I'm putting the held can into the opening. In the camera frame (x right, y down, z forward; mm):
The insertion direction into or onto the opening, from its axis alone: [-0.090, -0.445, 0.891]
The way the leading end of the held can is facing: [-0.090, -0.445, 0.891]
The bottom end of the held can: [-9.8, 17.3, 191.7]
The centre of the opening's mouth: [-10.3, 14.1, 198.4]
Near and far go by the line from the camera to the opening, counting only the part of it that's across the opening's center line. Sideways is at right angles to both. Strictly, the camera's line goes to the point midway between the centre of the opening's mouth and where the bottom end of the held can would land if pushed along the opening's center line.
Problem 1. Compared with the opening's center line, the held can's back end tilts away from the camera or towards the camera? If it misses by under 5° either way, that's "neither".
neither

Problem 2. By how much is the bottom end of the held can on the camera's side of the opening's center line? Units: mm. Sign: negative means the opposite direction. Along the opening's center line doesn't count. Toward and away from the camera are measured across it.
0.2

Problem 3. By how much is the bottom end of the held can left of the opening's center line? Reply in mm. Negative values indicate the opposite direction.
0.1
